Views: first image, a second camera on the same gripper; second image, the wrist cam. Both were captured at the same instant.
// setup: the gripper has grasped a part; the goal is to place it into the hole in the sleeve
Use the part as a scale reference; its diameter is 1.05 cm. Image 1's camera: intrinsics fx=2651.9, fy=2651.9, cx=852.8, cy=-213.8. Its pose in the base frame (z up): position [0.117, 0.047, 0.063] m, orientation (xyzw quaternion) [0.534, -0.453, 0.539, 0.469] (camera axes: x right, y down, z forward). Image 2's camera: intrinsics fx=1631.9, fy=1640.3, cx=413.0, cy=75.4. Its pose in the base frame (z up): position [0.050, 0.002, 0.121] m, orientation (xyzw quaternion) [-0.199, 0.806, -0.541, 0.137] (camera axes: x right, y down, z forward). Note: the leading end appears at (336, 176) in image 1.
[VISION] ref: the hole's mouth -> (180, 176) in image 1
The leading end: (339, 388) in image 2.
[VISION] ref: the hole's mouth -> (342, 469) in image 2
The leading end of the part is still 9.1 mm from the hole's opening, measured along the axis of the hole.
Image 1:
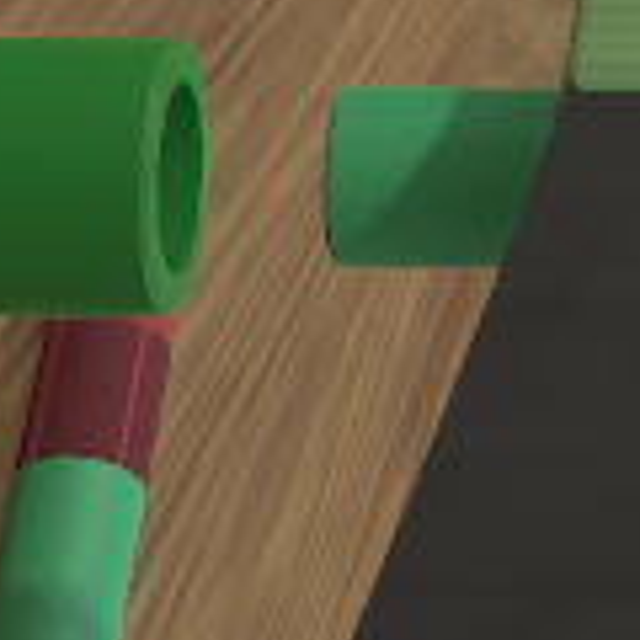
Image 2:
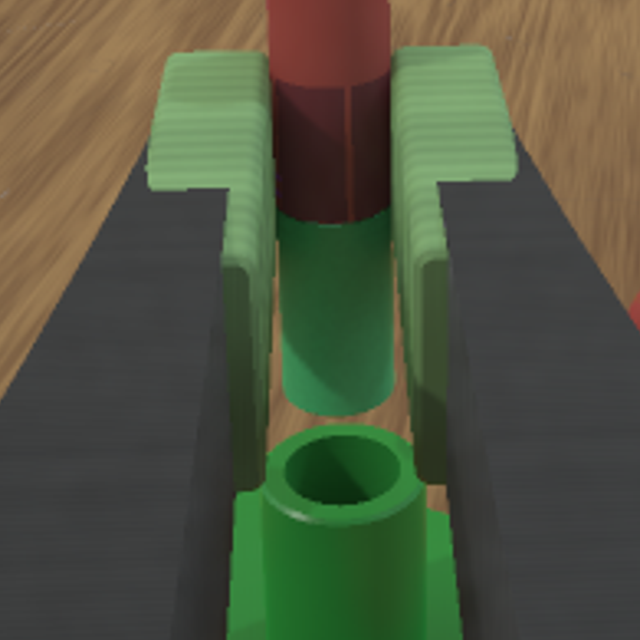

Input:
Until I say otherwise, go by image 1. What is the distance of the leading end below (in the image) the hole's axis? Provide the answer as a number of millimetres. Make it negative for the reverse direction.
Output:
-0.1
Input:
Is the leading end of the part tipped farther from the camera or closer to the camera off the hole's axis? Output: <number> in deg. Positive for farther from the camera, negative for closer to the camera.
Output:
0
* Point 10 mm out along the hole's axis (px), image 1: (352, 178)
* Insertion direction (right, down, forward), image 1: [-1.00, -0.01, -0.02]
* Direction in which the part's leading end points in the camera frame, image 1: [-1.00, -0.01, -0.03]
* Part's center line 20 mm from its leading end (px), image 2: (333, 195)
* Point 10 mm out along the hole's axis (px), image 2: (340, 379)
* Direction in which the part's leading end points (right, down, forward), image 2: [0.01, 0.93, 0.37]
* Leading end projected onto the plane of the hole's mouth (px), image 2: (341, 469)
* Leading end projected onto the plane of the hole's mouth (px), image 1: (180, 175)
